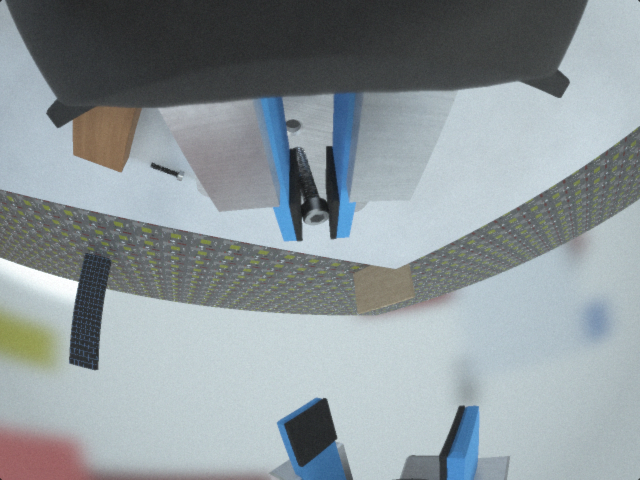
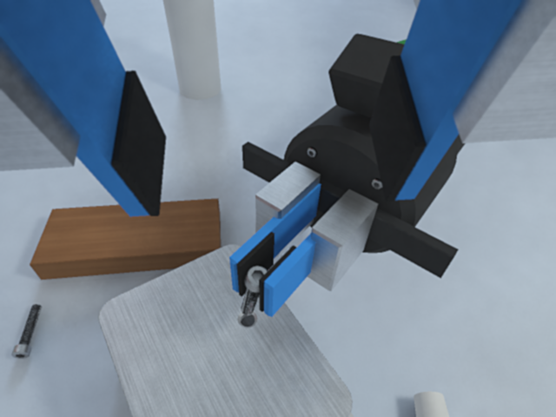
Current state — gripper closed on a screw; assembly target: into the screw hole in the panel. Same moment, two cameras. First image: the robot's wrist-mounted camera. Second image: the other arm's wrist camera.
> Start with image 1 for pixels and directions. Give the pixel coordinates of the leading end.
[297, 151]
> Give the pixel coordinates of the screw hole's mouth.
[292, 127]
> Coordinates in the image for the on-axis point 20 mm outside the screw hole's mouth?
[292, 159]
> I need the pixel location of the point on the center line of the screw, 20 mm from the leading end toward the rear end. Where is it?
[308, 188]
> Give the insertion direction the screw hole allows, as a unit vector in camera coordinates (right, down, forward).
[-0.06, -0.90, 0.44]
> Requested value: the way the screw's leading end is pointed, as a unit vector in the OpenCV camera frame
[-0.25, -0.86, 0.45]
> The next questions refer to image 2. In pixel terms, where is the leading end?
[247, 309]
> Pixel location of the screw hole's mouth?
[247, 318]
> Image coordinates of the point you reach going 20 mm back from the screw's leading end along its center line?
[253, 290]
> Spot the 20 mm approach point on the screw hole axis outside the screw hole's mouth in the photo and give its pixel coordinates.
[246, 297]
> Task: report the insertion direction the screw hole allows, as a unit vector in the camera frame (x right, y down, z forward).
[-0.03, 0.69, 0.72]
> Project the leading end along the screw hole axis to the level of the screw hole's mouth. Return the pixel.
[248, 323]
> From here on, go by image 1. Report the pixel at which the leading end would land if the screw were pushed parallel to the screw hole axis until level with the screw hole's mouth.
[297, 130]
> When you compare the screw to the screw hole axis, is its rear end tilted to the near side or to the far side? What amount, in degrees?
2° to the near side
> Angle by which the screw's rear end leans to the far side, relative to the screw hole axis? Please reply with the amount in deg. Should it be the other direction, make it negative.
-2
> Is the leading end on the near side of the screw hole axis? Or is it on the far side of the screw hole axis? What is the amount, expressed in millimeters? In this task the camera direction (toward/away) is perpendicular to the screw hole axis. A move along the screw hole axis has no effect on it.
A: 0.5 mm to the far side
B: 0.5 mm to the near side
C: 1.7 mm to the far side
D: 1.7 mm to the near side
C
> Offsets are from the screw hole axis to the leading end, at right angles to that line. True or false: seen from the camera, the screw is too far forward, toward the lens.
False
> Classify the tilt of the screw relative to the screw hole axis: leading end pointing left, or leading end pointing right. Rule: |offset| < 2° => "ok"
left
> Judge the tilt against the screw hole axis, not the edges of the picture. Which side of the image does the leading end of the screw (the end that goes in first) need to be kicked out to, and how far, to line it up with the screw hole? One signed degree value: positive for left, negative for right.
-11°
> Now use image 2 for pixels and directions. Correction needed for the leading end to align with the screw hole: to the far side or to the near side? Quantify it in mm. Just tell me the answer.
2.7 mm to the far side
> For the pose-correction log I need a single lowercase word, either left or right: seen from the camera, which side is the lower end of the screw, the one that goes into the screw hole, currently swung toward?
left
